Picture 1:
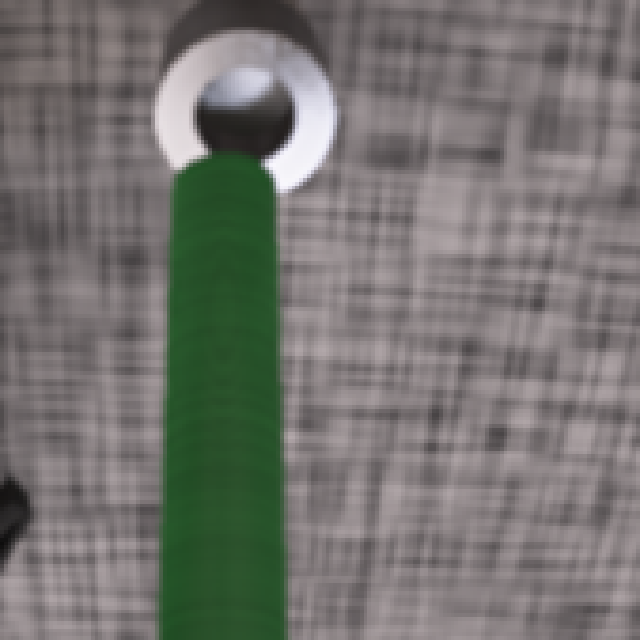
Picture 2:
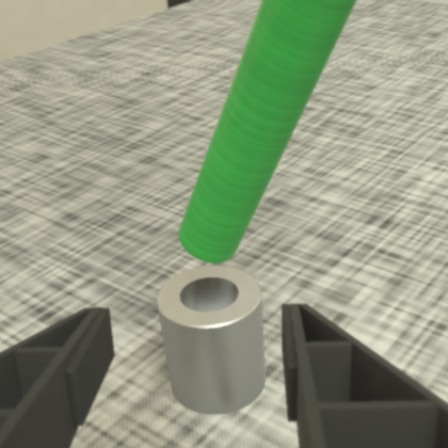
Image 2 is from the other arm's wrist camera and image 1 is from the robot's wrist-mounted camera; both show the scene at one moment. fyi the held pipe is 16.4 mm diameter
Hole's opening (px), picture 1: (245, 117)
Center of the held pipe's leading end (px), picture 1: (224, 188)
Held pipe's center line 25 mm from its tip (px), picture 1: (224, 316)
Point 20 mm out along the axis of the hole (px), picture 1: (247, 155)
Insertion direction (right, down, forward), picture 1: [-0.01, -0.64, 0.77]
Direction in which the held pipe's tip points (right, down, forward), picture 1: [0.00, -0.92, 0.40]
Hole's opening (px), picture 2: (209, 293)
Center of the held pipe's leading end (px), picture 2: (208, 239)
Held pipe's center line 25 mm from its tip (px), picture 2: (236, 171)
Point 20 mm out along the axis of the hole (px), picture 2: (202, 235)
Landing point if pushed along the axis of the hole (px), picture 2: (214, 305)
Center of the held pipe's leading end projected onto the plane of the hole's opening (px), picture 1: (224, 144)
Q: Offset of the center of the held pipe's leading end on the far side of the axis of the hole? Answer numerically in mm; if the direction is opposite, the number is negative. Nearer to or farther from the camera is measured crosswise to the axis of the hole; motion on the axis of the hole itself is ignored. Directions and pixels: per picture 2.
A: -5.8
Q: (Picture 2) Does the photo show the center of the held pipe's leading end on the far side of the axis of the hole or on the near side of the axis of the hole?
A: Near side
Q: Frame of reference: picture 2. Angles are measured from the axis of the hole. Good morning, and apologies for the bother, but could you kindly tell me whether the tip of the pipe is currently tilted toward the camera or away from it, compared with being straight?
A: Away
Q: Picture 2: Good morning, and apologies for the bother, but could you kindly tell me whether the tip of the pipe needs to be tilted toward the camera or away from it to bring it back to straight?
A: Toward
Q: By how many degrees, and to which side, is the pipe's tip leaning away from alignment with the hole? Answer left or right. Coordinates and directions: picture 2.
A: 20 degrees, left
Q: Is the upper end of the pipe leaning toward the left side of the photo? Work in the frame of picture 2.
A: No
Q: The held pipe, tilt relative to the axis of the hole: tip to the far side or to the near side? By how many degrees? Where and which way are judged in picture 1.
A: Near side, 27 degrees
